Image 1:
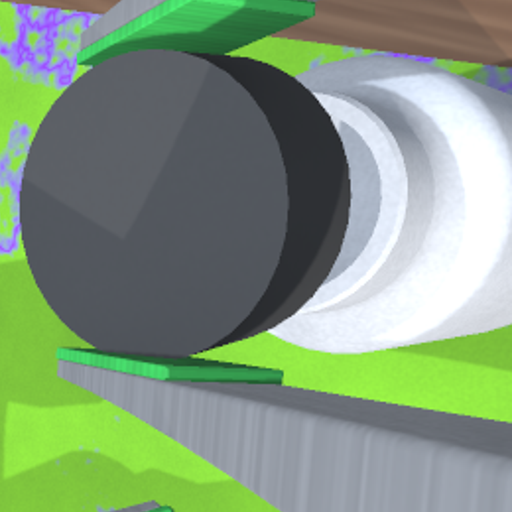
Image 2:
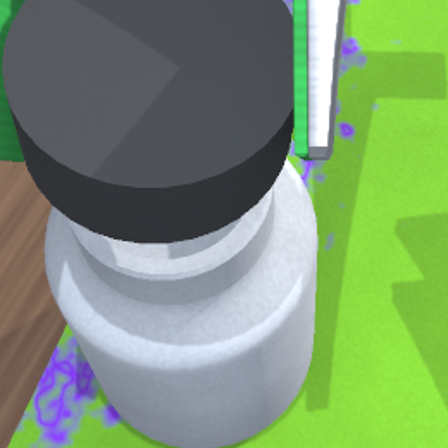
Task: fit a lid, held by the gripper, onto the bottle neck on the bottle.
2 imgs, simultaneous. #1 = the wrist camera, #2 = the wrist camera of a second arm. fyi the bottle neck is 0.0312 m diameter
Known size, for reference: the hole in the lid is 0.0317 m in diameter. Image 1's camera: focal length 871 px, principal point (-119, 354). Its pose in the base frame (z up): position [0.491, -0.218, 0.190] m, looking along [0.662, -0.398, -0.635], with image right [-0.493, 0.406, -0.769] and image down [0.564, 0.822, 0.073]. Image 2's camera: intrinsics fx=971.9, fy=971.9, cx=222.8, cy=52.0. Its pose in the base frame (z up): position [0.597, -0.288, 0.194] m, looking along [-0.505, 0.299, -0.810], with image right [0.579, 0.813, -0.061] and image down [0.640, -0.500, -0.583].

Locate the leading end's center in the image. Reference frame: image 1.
(204, 203)
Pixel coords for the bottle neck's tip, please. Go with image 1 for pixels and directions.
(282, 203)
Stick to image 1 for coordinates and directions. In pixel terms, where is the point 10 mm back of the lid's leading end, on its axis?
(159, 208)
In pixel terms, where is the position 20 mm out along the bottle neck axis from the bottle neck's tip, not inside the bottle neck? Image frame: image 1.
(206, 197)
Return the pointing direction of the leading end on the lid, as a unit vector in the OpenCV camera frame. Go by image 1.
[0.77, -0.17, 0.62]
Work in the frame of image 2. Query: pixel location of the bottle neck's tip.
(167, 178)
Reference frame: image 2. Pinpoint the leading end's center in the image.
(156, 118)
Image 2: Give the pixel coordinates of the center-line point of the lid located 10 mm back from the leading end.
(155, 76)
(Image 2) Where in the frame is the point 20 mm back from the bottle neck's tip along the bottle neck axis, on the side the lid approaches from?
(151, 105)
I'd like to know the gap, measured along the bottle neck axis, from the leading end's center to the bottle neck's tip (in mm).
18 mm
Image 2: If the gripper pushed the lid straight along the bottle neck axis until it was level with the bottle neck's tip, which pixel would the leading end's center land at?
(171, 185)
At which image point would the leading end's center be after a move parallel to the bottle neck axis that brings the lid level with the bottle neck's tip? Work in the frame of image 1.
(274, 208)
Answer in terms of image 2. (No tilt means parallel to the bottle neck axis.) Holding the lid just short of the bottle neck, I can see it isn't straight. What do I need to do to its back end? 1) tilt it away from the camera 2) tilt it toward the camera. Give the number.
1
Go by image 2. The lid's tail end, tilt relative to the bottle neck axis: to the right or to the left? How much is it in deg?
Right, 5 deg
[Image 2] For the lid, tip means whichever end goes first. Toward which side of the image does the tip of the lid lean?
Left
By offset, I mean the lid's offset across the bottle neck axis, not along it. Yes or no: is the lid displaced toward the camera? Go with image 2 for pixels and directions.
Yes
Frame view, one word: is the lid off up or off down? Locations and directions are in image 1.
down
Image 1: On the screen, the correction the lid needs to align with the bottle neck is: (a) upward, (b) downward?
(a) upward
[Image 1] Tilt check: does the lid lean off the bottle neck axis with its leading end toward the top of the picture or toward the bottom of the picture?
Up
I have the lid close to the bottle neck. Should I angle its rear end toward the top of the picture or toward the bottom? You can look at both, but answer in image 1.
Top
